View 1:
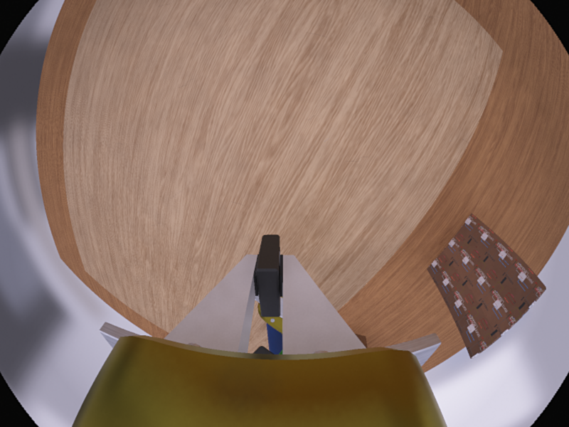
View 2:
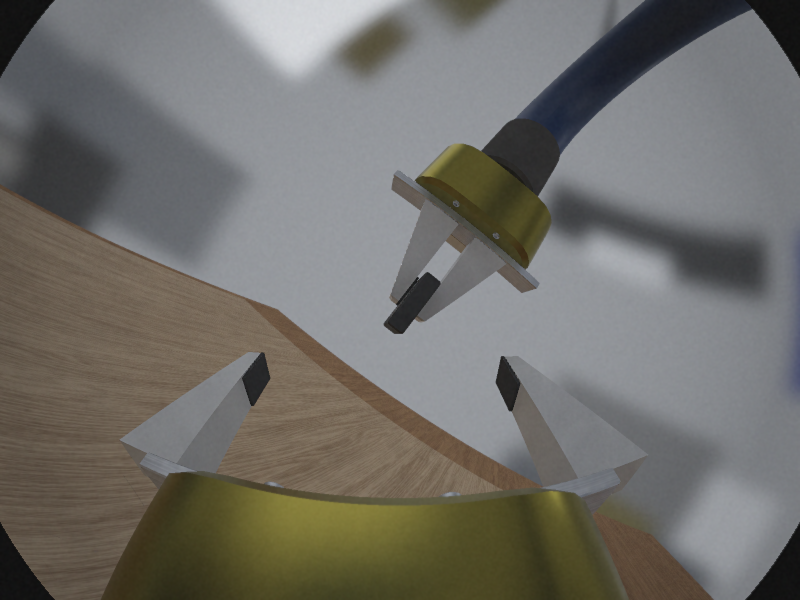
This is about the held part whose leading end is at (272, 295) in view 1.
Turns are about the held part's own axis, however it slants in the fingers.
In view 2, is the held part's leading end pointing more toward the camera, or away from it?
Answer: toward
